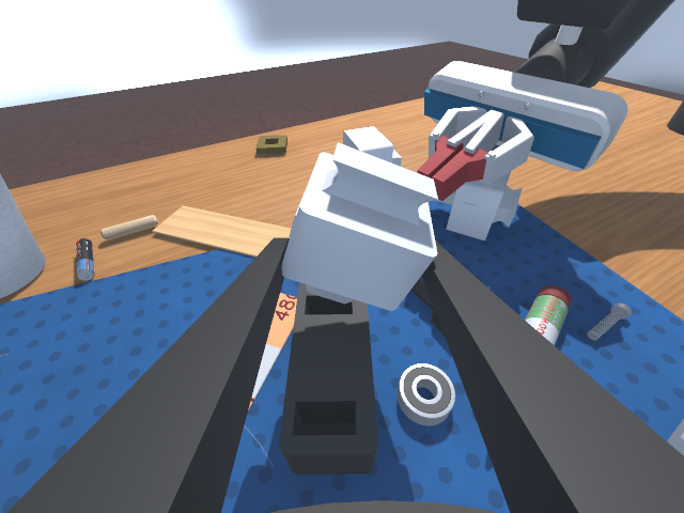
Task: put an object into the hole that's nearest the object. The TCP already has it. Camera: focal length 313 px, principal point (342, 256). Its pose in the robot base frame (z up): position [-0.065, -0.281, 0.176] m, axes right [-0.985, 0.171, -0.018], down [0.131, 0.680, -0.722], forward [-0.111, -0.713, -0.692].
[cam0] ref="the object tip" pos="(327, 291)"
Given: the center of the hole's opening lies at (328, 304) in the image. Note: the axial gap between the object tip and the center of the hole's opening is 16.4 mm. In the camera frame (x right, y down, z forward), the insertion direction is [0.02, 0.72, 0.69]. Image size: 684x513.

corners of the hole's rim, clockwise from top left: (306, 295), (351, 294), (352, 314), (304, 314)
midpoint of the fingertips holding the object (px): (351, 244)
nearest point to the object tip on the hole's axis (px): (327, 285)
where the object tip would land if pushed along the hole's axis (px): (329, 310)
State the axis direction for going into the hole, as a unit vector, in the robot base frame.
[0.00, 0.00, -1.00]
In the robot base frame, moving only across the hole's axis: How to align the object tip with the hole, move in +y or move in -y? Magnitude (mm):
-y, 4.3 mm
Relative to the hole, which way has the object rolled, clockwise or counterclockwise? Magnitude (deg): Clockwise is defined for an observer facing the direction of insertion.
clockwise, 7°
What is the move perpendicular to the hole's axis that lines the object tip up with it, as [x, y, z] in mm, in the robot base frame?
[-0.3, -4.3, 0.0]
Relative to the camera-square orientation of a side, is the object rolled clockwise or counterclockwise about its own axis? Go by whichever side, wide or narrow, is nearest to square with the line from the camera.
counterclockwise
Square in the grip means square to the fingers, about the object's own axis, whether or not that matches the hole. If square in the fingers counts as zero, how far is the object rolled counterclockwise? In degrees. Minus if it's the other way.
-7
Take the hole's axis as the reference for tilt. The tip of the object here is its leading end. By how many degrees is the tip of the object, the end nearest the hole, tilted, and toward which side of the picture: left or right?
20° to the left
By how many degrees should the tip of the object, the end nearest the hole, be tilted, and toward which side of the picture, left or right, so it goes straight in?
20° to the right
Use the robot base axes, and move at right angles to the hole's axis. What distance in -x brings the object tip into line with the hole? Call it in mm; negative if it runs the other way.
0.3
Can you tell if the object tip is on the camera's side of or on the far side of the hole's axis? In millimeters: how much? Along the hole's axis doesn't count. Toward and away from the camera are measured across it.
camera's side, 4.3 mm
